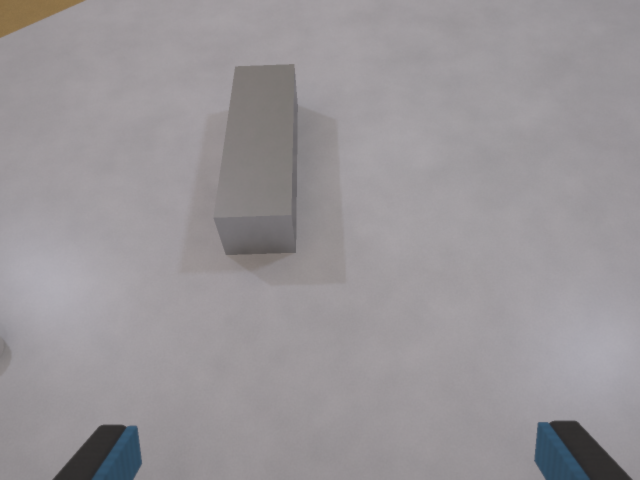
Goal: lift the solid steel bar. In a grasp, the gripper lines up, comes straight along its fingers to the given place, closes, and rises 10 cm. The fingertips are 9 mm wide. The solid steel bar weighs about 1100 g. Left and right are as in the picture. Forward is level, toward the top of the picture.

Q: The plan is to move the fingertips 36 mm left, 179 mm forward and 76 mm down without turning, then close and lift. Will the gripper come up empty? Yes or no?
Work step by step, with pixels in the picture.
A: Open fingertips: (191, 141) and (339, 138)
Their height above the table: 28 mm
Way in: clear.
The fingers overlap it by 12 mm from their tips.
Width at the pads: 37 mm
Once gripped, the pads press on it head-on.
Weight: about 1100 g
Center of mass: (262, 151)
The pads can hold that.
Answer: No
